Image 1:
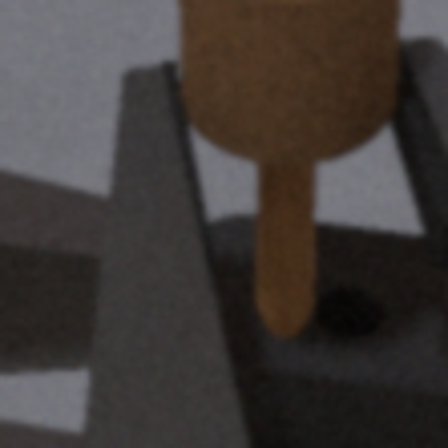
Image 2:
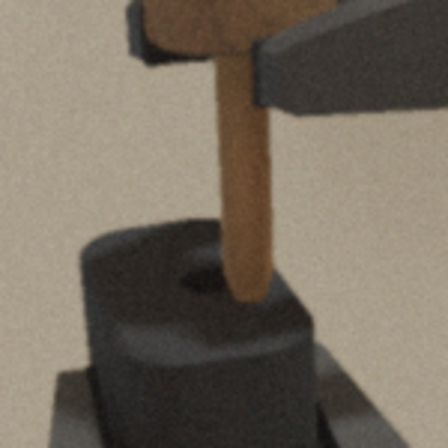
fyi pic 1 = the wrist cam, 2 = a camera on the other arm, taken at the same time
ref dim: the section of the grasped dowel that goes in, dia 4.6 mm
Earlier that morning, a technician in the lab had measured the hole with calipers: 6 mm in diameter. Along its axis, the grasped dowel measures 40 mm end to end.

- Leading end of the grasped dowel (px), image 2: (249, 295)
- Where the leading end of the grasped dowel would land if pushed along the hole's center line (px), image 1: (284, 325)
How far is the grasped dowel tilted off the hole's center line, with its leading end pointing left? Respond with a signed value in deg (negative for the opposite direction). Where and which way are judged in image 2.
0
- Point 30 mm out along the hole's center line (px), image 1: (362, 28)
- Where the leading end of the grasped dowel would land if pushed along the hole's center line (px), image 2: (249, 296)
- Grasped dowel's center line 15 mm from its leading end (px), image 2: (243, 138)
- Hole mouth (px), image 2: (211, 280)
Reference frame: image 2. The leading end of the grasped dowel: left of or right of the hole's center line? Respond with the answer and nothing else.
Right
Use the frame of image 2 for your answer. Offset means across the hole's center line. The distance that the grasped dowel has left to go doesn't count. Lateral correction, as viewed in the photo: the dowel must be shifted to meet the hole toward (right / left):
Left
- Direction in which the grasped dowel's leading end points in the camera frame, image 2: [0.11, 0.86, 0.50]
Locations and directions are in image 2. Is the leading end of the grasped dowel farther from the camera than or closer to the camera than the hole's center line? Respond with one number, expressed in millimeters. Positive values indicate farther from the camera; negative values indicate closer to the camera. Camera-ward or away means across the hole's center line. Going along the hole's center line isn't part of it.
-4.2
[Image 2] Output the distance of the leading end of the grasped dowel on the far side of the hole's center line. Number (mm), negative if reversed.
-4.2
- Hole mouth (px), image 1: (348, 312)
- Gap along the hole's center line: 0.2 mm
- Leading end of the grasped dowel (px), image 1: (284, 323)
